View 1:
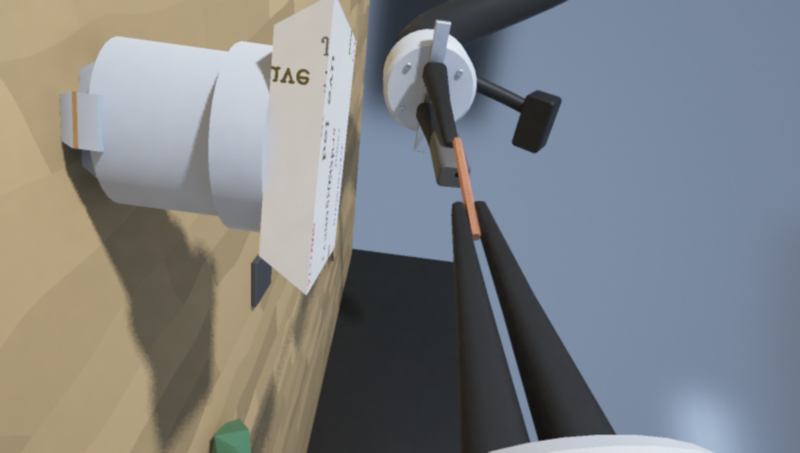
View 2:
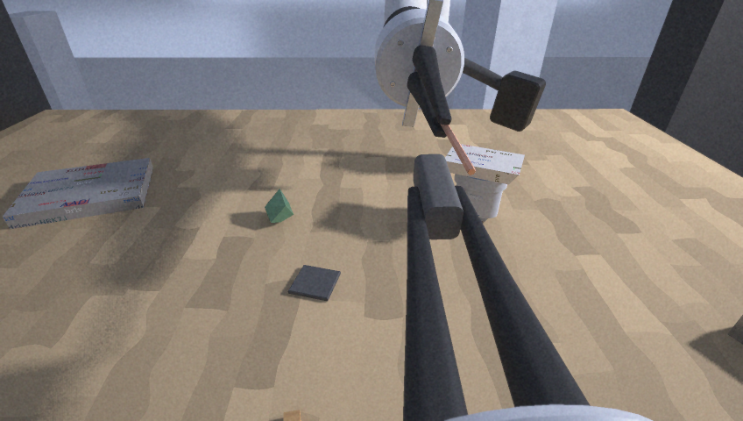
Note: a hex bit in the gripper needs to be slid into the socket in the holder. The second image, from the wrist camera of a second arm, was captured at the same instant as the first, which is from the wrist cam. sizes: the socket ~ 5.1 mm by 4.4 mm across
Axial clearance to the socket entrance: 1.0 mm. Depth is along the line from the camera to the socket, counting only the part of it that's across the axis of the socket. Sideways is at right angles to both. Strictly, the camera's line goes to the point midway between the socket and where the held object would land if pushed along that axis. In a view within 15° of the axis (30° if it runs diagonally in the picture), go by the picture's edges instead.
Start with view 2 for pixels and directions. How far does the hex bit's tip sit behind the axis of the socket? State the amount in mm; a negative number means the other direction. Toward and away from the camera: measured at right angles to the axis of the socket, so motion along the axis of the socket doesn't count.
13.6
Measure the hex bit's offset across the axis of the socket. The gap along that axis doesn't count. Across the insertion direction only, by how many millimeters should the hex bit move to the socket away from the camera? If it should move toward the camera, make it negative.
-13.6 mm
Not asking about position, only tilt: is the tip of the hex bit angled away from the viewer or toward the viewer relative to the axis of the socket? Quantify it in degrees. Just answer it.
0°
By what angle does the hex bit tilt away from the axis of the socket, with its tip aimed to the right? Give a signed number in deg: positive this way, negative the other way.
4
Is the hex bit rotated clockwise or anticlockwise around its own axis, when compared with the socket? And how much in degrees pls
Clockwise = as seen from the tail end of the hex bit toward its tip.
Hard to tell from this view: somewhere between 2° clockwise and 29° anticlockwise. A closer look or another angle would help.
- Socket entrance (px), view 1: (458, 175)
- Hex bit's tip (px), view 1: (456, 140)
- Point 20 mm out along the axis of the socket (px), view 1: (464, 195)
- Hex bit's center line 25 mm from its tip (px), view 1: (462, 167)
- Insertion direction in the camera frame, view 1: [-0.03, -0.62, 0.78]
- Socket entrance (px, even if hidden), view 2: (431, 163)
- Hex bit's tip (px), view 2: (471, 171)
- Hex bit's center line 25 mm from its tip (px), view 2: (458, 148)
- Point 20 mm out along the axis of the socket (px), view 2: (426, 143)
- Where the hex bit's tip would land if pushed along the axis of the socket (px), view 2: (472, 172)
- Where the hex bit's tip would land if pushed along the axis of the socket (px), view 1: (456, 139)
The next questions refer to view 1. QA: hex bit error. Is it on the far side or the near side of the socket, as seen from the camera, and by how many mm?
Near side, 21.2 mm
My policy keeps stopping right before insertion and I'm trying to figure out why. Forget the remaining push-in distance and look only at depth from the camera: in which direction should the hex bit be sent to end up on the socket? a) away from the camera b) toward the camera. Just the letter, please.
a
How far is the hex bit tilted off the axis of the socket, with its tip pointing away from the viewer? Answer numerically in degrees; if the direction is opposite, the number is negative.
-2
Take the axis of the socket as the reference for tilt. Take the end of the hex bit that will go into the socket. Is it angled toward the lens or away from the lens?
Toward the lens
